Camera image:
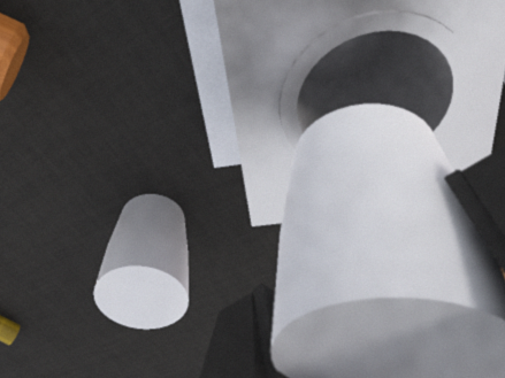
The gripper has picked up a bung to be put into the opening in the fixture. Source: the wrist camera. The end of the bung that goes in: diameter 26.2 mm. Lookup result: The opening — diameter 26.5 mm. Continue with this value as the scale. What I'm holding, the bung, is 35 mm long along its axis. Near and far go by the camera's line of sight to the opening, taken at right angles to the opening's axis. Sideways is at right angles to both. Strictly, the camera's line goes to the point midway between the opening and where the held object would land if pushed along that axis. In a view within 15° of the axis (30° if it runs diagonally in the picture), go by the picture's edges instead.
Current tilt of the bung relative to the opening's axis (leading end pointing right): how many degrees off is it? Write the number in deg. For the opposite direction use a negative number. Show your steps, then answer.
Leading end at (362, 157)
30 mm back along its center line: (387, 322)
If it were straight, that would be at (424, 303)
The difference has a component of 42.7 px left
At about 8.81 px/mm, that's 42.7 / 8.81 = 4.8 mm
Its back end leans asin(4.8 / 30) = 9° that way, so its leading end points right
Answer: 9
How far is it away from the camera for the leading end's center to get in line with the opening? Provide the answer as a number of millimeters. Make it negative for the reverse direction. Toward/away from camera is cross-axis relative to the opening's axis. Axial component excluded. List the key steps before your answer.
Leading end at (362, 157), opening at (373, 102)
Gap along the axis ≈ 11.2 mm
Pushed straight in, it lands at (348, 123)
Its miss has a component of 8.5 px farther from the camera
Scale that way ≈ 4.65 px/mm
Offset = 8.5 / 4.65 = 1.8 mm
Answer: -1.8
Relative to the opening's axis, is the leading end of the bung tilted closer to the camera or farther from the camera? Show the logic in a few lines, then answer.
If it were straight, the bung would be seen about 38° from end-on
It's seen about 43° from end-on
Its back end leans 43 - 38 = 5° farther from the camera, so its leading end points closer to the camera
Answer: Closer
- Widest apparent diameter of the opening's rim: 162 px
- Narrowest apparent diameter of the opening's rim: 126 px
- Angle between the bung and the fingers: 11°
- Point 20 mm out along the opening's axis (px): (408, 168)
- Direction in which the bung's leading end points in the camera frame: [0.17, -0.68, 0.71]
